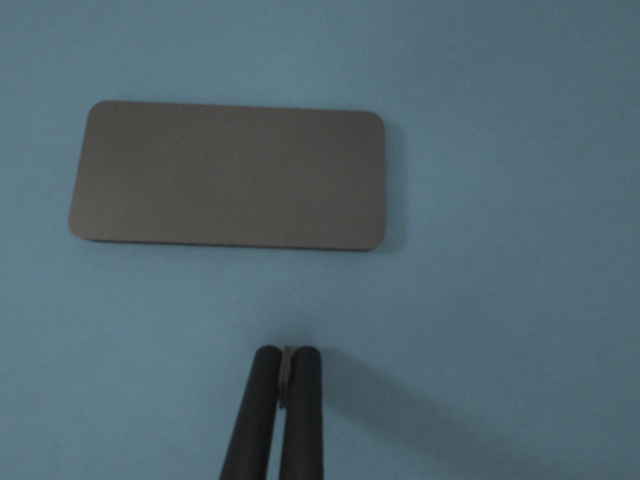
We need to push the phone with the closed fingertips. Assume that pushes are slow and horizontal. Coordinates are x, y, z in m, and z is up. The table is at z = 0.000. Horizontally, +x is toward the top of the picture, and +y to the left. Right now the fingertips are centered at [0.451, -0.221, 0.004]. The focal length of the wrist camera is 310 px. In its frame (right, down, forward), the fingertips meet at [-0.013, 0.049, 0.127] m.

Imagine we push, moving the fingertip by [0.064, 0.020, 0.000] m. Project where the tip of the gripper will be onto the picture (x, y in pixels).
[247, 208]

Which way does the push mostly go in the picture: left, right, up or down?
up

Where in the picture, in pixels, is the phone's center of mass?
[234, 175]

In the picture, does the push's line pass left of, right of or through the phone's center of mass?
Through it

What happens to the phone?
It slides along with almost no turn.
